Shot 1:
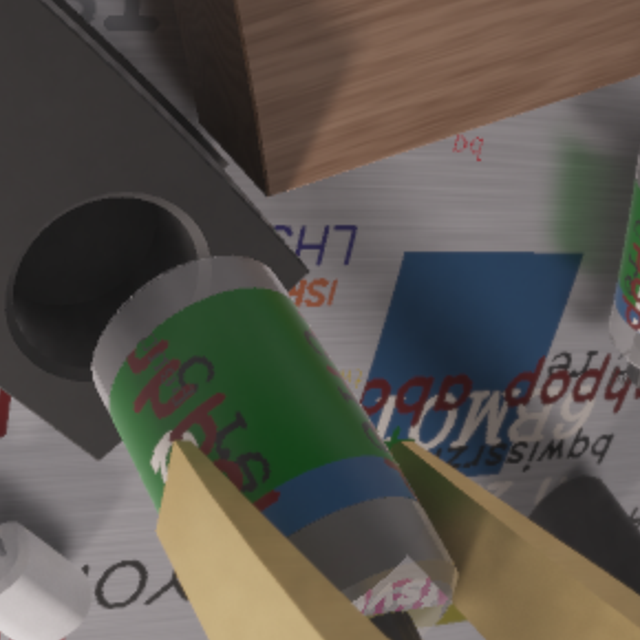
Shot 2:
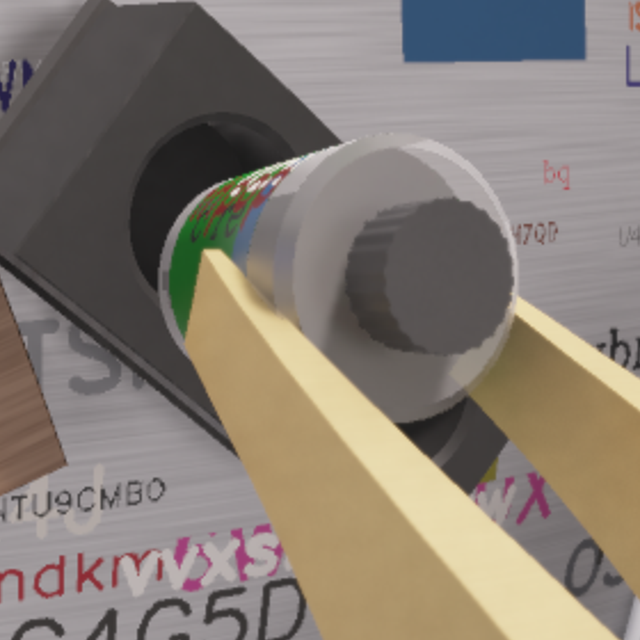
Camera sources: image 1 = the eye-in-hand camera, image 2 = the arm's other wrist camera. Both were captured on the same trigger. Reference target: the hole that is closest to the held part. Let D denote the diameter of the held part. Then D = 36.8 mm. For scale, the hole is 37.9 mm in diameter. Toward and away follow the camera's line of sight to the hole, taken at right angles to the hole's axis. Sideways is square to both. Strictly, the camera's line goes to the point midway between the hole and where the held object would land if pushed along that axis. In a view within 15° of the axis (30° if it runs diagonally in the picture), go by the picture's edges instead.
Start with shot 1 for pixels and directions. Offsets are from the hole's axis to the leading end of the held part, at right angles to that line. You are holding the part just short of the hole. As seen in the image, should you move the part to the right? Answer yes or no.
No
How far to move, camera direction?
2.8 mm away from the camera.
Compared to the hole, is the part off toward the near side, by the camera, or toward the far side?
Toward the near side, 2.8 mm.
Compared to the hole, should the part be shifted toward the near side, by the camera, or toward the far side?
Toward the far side, 2.8 mm.
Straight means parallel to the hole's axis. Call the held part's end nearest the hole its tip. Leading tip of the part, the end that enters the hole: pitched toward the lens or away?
Toward the lens
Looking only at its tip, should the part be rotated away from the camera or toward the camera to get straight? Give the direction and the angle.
Away from the camera, 14.9°
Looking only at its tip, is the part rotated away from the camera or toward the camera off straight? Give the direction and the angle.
Toward the camera, 14.9°
